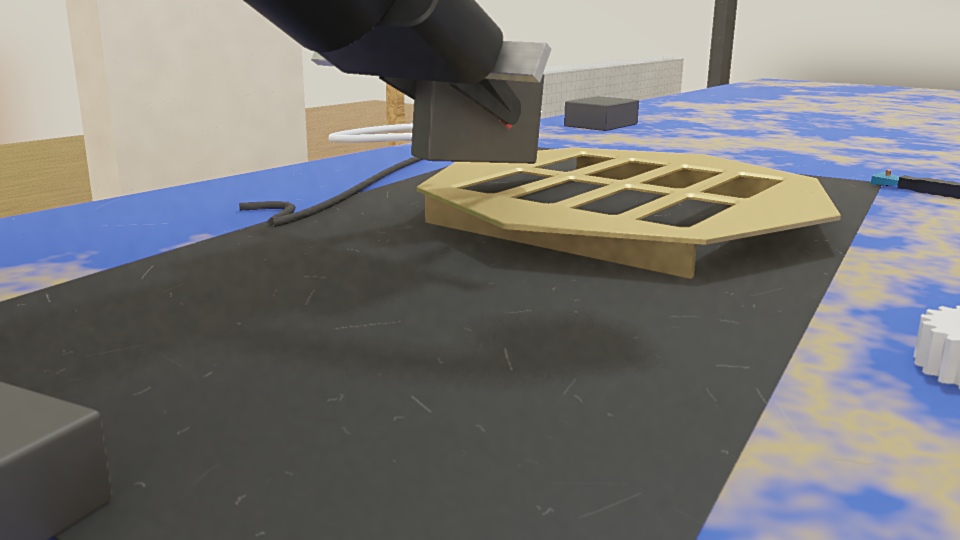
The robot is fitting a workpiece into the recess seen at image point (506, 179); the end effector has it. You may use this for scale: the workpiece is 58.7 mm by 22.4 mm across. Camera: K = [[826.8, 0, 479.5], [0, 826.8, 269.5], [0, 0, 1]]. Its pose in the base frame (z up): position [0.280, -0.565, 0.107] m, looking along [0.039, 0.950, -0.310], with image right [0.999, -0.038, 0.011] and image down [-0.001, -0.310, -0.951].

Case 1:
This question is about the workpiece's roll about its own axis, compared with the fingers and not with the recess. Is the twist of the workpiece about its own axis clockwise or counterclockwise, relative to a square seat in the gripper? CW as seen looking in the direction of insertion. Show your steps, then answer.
Across its leading end, its midline runs from [420, 158] to [524, 161]
Square in the fingers, that would run from [437, 162] to [507, 158]
So it's rolled about 27° clockwise
Answer: Clockwise

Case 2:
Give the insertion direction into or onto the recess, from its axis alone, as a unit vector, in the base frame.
[0.00, 0.00, -1.00]

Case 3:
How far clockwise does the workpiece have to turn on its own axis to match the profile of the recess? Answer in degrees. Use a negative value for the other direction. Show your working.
Across its leading end, its midline runs from [420, 158] to [524, 161]
Matched to the recess, that would run from [437, 162] to [507, 158]
So it's rolled about 27° clockwise
Answer: -27

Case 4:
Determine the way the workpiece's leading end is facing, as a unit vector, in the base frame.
[-0.07, -0.08, -0.99]

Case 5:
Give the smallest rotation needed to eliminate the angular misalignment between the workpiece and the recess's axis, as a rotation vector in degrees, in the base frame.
[5, -4, 0]

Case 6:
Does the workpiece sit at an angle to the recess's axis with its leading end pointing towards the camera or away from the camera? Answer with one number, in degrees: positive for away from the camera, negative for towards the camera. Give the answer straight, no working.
-5

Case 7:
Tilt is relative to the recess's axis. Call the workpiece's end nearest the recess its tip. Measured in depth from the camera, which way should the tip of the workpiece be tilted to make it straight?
Away from the camera

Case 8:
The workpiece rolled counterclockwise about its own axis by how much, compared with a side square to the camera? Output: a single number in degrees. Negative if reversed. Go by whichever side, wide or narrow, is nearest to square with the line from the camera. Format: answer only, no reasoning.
26

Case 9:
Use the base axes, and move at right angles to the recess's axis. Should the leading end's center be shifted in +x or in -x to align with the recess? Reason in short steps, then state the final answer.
Move right ≈ 16.5 mm, along [1.00, -0.05, 0.00]
Move away from the camera ≈ 25.0 mm, along [0.05, 1.00, 0.00]
x: 16.5 × 1.0 + 25.0 × 0.05 = 17.8 mm
Answer: +x

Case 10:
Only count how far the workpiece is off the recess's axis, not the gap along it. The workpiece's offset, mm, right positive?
-16.5 mm

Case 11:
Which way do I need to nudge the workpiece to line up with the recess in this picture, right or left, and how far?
Right, 16.5 mm

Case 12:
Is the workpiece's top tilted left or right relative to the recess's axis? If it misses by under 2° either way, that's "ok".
Right
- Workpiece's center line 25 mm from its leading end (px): [478, 107]
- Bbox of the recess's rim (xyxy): [451, 168, 557, 193]
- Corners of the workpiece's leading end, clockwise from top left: [412, 155], [514, 158], [534, 163], [428, 161]
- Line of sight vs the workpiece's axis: 84°
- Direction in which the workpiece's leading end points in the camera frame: [-0.08, 0.97, 0.23]
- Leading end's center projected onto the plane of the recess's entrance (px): [473, 189]
